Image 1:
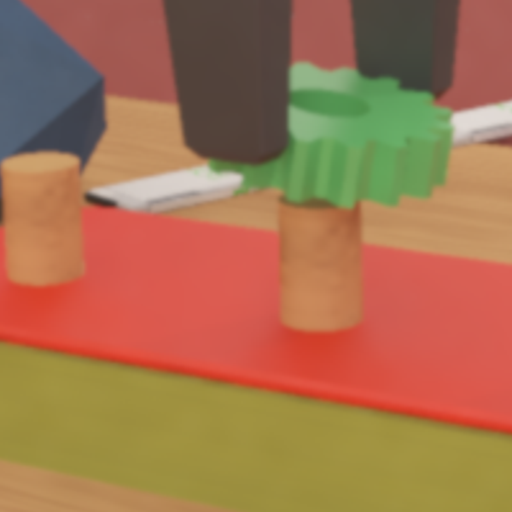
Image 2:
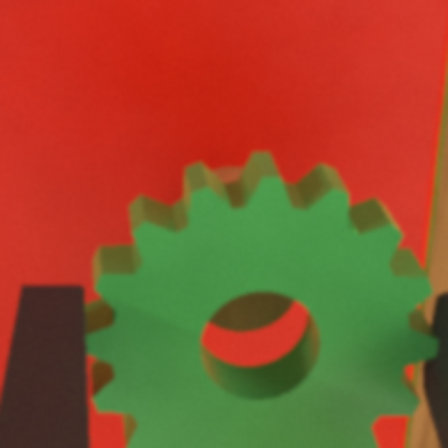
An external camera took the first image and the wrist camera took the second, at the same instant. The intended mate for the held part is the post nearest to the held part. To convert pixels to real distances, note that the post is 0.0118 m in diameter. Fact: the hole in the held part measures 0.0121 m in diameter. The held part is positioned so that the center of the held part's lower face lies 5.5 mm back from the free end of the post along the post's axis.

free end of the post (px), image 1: [319, 198]
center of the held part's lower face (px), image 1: [319, 160]
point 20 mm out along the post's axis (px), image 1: [316, 58]
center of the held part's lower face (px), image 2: [250, 314]
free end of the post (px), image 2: [245, 288]
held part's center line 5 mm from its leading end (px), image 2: [256, 332]
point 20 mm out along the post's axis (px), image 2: [266, 395]
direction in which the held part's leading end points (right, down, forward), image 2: [0.00, -0.39, 0.92]
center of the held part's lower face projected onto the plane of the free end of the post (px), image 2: [245, 287]
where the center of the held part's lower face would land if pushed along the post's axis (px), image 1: [320, 198]
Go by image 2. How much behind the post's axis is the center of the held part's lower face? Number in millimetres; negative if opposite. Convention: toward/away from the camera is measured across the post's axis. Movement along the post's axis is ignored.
-0.1
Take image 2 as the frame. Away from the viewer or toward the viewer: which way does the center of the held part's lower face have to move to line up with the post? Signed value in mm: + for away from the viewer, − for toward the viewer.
+0.1
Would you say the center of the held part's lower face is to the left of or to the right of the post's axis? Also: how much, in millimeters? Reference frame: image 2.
0.0 mm
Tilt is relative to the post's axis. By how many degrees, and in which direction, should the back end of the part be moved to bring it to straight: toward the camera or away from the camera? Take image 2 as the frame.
10°, away from the camera
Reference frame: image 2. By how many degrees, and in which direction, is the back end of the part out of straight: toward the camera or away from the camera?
10°, toward the camera
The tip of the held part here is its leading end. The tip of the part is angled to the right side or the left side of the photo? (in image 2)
It is angled to the left side.
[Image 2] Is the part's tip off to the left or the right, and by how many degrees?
The left, 2°
